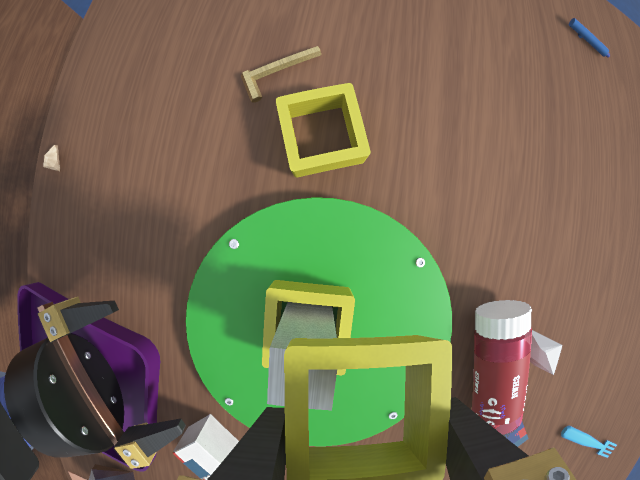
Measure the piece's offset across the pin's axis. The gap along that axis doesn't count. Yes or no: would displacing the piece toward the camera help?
Yes
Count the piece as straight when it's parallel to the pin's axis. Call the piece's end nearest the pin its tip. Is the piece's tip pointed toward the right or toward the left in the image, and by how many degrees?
Toward the left, 3°
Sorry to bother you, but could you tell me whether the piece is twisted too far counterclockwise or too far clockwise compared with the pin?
Counterclockwise
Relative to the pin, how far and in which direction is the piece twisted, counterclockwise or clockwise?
It's twisted 5° counterclockwise.
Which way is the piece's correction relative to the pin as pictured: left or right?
Left
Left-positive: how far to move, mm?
17.2 mm
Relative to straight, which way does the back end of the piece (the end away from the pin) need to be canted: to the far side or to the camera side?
Far side
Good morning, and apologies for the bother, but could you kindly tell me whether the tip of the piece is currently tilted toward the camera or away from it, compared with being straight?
Away
